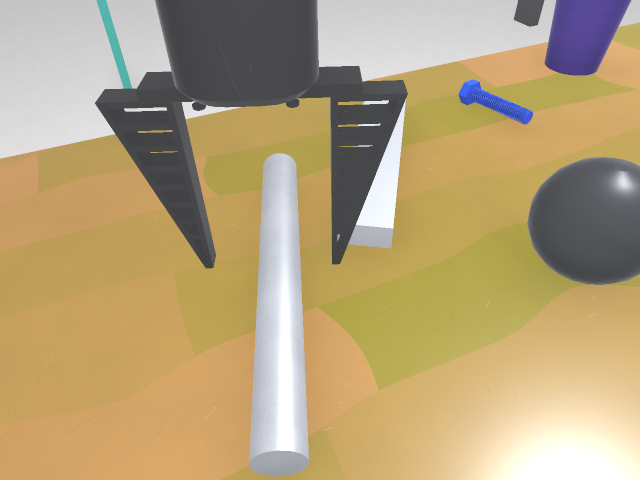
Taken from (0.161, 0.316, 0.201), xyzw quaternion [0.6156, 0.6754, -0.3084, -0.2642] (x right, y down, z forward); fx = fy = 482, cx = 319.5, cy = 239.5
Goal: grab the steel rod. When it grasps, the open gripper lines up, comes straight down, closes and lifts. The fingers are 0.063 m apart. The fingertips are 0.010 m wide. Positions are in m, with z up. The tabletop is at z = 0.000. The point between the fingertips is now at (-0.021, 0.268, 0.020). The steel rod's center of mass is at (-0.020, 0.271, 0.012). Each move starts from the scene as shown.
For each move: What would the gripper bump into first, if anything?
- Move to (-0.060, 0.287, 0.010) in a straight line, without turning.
The solid steel bar
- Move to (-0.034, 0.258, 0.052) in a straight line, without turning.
Nothing
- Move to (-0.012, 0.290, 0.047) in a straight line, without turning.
Nothing
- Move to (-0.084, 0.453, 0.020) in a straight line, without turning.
The steel rod
